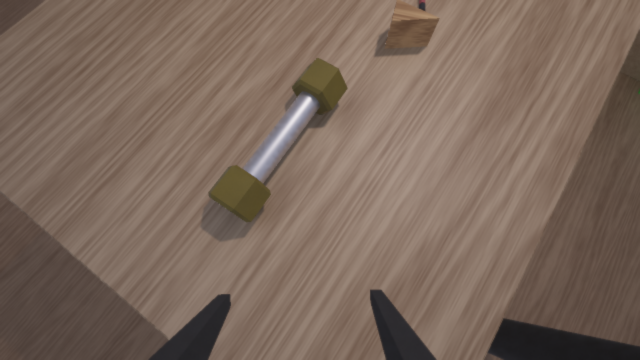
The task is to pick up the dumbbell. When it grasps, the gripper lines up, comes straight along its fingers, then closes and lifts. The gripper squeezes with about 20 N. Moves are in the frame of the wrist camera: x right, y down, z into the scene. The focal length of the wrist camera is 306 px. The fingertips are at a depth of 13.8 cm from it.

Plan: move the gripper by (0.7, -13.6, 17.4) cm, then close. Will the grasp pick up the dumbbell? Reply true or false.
false

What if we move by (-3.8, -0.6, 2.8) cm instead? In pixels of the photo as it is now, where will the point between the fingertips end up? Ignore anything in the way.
(234, 267)

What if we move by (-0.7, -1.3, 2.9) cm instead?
(290, 252)

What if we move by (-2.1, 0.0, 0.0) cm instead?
(253, 297)

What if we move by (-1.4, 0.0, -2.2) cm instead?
(260, 319)
